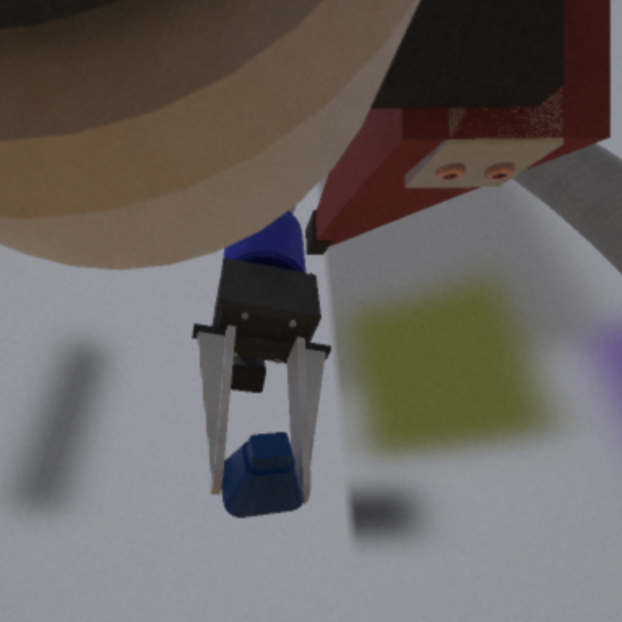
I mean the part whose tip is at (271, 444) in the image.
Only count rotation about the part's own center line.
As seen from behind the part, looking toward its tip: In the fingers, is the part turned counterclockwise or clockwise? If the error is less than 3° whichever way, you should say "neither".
clockwise

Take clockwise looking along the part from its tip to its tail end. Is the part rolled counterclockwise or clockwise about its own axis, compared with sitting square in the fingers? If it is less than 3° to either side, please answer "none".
counterclockwise

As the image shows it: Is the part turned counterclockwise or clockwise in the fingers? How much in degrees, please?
counterclockwise, 11°

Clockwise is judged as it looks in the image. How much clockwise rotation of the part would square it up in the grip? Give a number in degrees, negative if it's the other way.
11
